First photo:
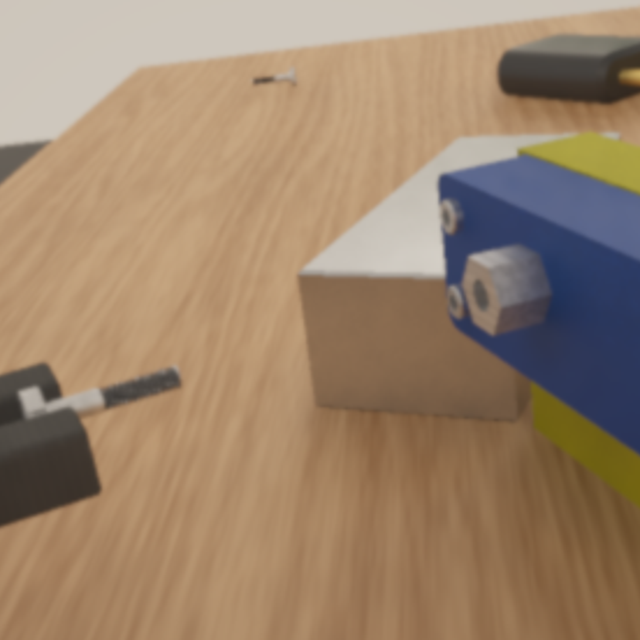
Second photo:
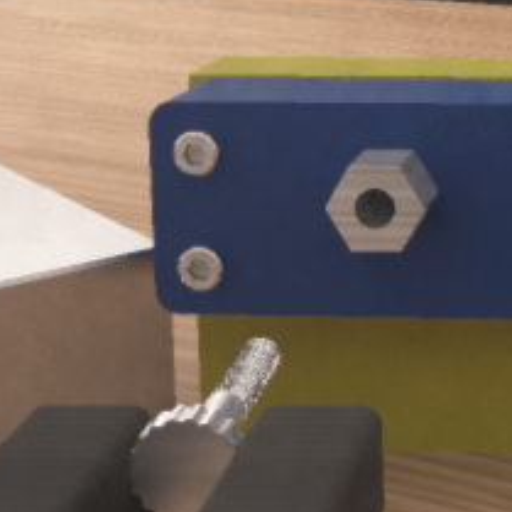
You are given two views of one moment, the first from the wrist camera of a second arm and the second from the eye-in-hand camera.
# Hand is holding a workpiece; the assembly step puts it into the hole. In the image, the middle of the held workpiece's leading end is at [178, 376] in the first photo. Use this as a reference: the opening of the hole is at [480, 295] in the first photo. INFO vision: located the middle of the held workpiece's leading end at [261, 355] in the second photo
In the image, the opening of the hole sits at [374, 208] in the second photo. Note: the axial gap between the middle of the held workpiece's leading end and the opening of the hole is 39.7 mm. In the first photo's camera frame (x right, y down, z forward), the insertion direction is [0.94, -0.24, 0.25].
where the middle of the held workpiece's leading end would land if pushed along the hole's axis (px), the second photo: [383, 209]
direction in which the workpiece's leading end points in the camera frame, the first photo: [0.92, -0.28, 0.27]
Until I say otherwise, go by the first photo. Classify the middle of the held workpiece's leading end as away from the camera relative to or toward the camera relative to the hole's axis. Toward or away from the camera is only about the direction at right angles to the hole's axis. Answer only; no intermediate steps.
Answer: toward
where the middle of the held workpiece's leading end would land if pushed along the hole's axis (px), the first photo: [484, 298]
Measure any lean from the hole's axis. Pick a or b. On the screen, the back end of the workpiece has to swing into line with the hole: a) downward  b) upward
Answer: b
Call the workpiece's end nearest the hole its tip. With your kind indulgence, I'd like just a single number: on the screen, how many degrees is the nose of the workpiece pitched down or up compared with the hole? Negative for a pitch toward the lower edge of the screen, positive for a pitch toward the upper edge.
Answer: +3°
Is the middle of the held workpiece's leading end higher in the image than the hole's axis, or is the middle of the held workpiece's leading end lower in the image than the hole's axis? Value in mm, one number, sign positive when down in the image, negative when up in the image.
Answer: 0.4
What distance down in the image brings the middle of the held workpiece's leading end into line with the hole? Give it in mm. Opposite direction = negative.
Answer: -0.4
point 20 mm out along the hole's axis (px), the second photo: [321, 271]
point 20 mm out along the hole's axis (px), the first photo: [332, 333]
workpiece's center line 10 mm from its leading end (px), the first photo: [95, 401]
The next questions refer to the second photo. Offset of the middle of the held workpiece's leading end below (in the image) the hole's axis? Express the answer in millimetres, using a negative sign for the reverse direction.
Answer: 0.1
